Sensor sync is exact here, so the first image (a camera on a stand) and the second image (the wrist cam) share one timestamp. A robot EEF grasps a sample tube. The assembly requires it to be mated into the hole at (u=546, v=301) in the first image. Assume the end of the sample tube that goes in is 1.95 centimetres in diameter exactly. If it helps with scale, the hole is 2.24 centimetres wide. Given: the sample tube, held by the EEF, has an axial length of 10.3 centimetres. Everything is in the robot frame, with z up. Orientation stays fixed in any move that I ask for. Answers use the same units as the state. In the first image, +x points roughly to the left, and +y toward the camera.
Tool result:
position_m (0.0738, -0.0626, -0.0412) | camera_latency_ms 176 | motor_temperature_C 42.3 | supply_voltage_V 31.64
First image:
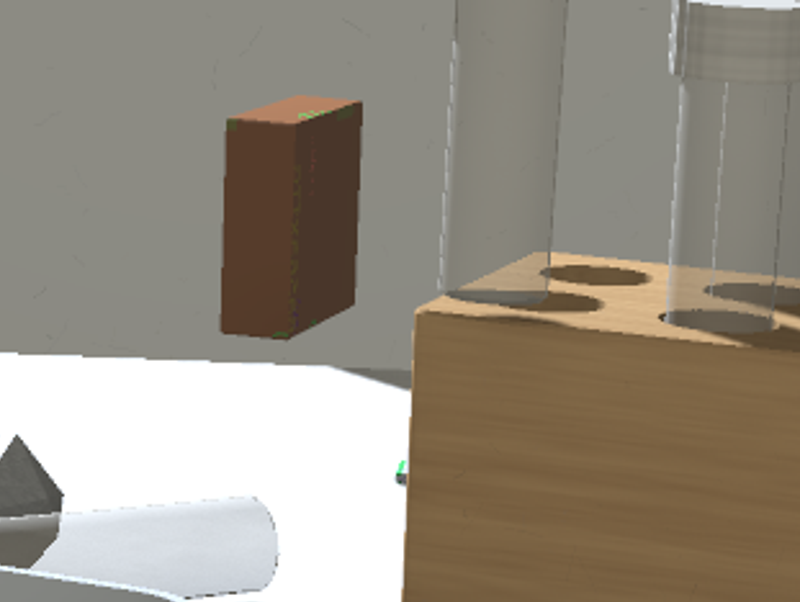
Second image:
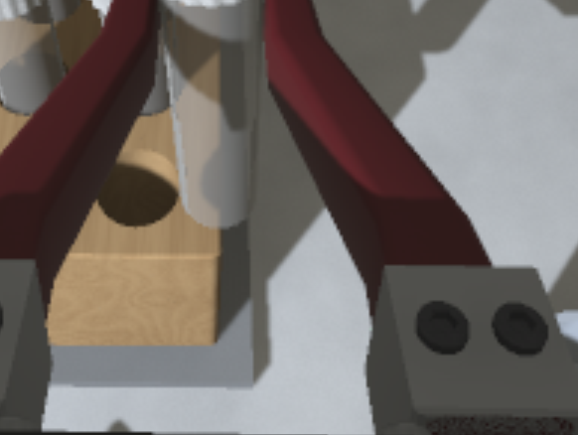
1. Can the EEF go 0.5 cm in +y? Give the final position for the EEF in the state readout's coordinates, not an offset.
(0.0738, -0.0576, -0.0412)
